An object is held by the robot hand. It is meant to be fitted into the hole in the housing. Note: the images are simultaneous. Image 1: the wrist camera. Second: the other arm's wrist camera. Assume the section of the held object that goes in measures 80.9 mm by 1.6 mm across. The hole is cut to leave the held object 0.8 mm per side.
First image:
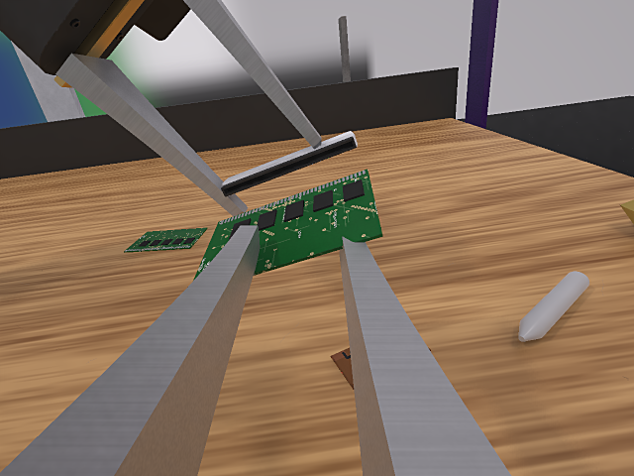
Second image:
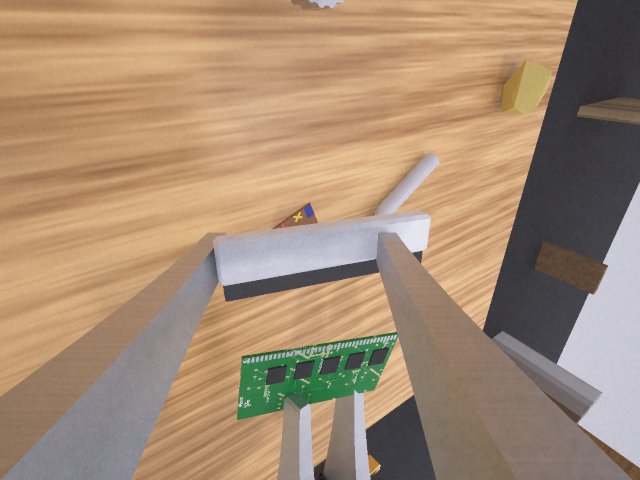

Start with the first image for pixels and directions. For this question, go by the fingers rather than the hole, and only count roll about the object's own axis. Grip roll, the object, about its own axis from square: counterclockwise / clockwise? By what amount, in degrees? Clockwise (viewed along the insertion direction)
Counterclockwise, 22°
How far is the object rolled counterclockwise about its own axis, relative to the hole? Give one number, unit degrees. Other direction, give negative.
1
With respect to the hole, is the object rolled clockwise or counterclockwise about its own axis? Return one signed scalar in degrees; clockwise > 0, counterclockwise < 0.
-1
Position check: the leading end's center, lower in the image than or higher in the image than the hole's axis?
Lower
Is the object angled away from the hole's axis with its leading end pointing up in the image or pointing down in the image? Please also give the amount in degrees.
Up, 15°
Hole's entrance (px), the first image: (286, 168)
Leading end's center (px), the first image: (289, 197)
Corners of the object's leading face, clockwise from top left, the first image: (221, 220), (363, 169), (364, 172), (223, 222)
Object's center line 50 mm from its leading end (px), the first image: (278, 265)
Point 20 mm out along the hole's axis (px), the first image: (283, 175)
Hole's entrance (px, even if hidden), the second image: (330, 278)
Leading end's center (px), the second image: (327, 343)
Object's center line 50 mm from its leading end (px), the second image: (310, 402)
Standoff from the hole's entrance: 40.5 mm
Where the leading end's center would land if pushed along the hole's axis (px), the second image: (328, 269)
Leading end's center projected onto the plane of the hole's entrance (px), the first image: (295, 179)
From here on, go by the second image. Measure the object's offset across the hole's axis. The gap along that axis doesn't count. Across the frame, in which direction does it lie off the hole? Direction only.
left
